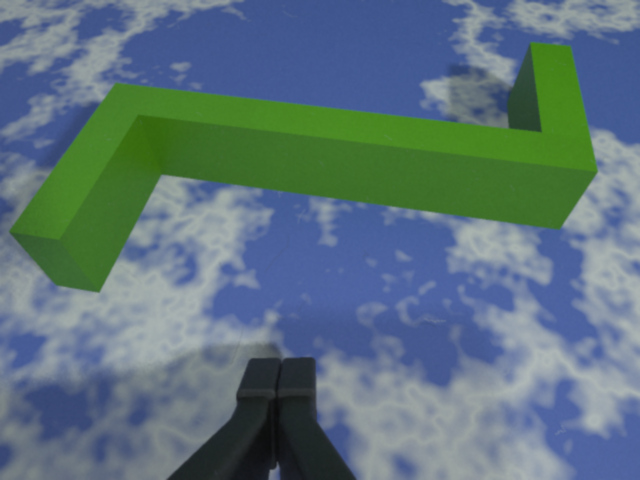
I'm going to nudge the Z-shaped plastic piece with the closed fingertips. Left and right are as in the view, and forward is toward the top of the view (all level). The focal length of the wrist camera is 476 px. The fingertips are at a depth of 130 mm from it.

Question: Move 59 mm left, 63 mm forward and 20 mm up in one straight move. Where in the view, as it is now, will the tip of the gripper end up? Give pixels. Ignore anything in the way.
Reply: [103, 173]

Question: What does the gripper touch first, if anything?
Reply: The Z-shaped plastic piece
